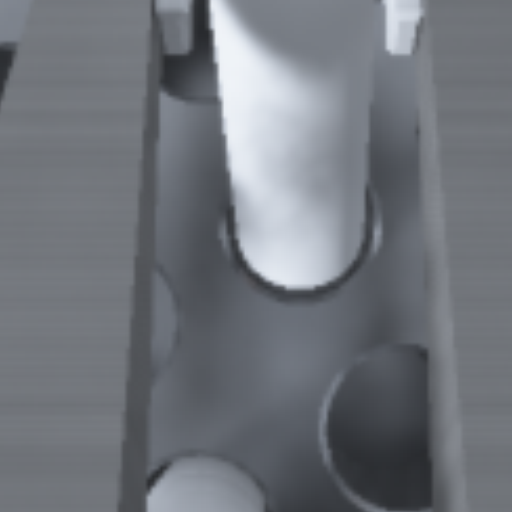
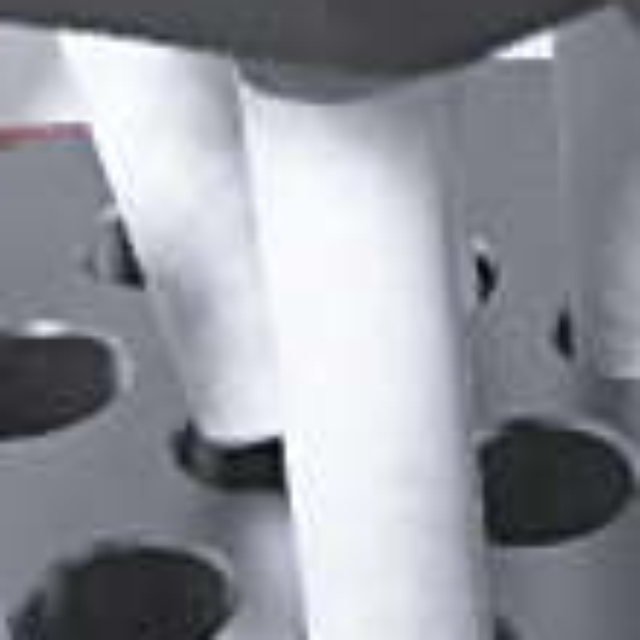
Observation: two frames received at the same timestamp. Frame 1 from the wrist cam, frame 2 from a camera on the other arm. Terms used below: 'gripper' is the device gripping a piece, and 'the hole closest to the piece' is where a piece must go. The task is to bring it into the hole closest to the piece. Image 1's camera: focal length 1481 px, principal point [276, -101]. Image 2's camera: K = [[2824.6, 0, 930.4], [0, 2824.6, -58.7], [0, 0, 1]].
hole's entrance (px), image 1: [300, 220]
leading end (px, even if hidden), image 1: [300, 231]
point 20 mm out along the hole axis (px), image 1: [301, 210]
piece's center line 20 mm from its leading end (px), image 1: [297, 149]
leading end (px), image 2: [281, 411]
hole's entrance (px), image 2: [276, 427]
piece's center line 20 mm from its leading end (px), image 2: [206, 199]
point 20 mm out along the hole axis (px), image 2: [251, 234]
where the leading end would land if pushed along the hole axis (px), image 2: [283, 433]
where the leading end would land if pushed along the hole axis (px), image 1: [300, 231]
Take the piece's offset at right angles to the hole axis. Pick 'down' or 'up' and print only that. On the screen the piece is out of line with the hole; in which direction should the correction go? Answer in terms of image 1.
up
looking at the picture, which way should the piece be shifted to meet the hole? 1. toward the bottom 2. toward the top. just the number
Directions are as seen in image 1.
2
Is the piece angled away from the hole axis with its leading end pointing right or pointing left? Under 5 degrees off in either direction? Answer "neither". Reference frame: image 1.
neither
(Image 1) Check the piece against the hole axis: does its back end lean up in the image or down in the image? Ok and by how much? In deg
20.8 degrees up
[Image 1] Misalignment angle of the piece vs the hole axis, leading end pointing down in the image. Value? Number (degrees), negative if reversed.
20.8
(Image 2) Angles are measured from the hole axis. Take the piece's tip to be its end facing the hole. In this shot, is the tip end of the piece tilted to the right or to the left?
It's tilted to the right.
